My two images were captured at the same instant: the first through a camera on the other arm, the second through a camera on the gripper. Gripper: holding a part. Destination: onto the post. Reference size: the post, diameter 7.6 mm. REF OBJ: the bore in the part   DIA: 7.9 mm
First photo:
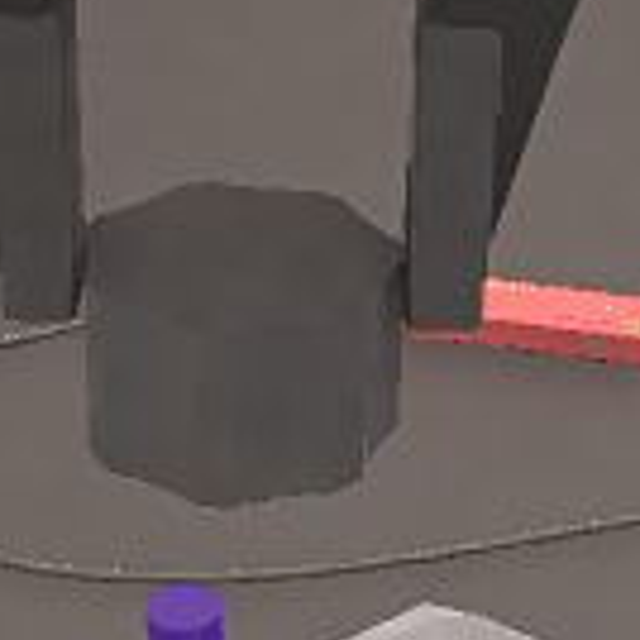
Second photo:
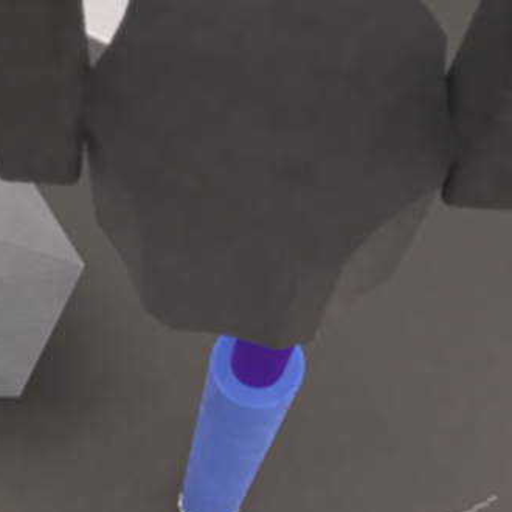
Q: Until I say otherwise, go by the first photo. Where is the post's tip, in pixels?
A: (184, 607)

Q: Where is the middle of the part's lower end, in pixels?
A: (239, 424)

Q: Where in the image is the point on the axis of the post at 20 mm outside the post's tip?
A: (176, 436)

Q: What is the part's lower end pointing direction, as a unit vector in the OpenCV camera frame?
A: [-0.04, 0.80, 0.60]

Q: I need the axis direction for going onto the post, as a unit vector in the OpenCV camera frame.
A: [-0.02, 0.79, 0.62]

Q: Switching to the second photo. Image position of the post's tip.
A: (282, 291)

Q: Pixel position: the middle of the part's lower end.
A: (251, 204)

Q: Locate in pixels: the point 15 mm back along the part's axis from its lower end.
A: (268, 116)

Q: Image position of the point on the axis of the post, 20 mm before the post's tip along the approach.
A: (312, 207)

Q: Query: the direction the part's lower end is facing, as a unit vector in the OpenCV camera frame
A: [0.01, 0.22, 0.98]

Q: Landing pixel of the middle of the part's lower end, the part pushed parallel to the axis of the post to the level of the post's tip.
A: (231, 293)

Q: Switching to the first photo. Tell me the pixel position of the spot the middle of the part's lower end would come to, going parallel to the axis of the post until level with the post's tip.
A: (243, 603)

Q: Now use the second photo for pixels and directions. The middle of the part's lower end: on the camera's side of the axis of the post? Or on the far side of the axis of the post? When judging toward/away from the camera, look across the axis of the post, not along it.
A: camera's side
